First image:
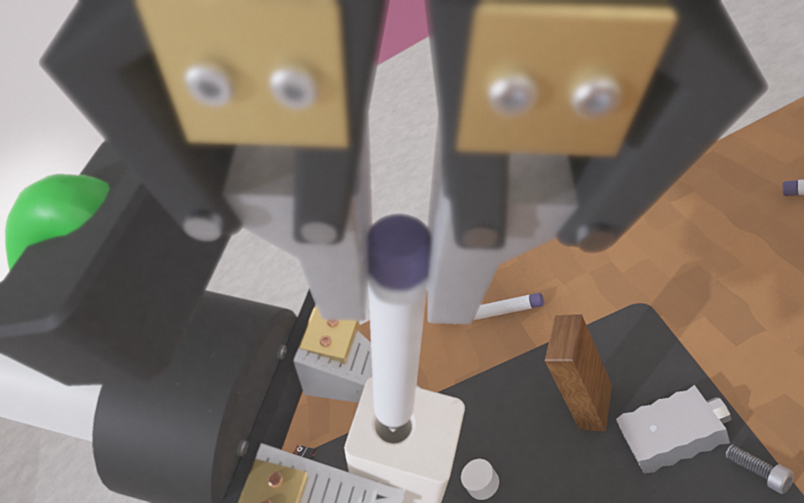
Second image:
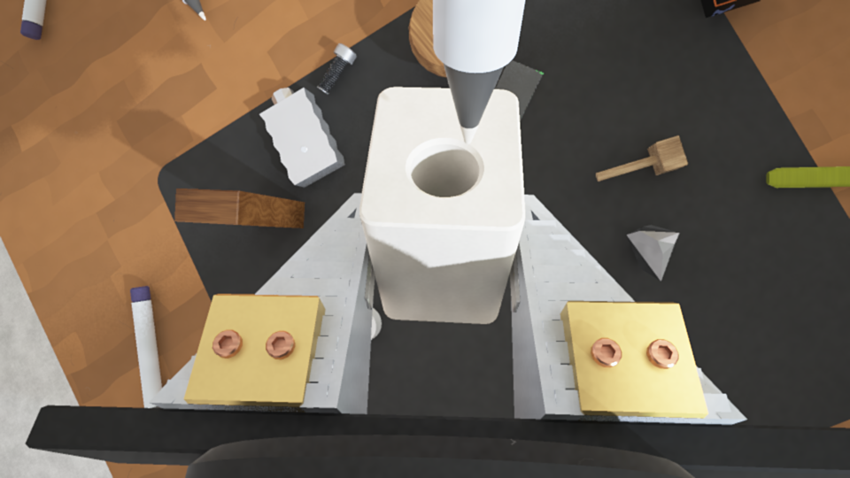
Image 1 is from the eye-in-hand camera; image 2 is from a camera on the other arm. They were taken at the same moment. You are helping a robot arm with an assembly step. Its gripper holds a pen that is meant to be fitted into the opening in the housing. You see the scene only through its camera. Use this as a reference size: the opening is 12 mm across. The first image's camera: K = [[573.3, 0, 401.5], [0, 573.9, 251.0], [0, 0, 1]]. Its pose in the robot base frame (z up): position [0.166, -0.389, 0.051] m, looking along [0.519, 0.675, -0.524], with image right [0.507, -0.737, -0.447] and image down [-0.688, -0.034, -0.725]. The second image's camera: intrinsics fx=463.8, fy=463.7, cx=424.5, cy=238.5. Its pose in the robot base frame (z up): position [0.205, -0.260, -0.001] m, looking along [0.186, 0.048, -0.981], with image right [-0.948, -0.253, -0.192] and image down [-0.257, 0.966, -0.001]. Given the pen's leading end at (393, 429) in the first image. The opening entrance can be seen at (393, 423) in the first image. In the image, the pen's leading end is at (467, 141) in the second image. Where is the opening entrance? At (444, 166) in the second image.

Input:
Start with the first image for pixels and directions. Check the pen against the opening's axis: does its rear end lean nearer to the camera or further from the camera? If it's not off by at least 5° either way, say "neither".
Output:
neither
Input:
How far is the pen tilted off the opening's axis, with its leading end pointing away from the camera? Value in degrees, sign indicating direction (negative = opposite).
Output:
0.0
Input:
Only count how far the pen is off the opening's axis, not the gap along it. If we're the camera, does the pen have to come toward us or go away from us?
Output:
away from us
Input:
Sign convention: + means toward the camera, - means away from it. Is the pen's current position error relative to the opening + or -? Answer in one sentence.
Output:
The error is +.
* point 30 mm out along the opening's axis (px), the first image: (395, 384)
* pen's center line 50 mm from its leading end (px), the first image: (395, 354)
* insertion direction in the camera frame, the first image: [-0.02, 0.59, 0.81]
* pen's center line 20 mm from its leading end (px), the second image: (476, 30)
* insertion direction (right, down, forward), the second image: [0.02, 0.52, 0.85]
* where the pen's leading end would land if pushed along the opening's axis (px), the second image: (465, 163)
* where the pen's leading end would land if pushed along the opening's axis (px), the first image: (393, 435)
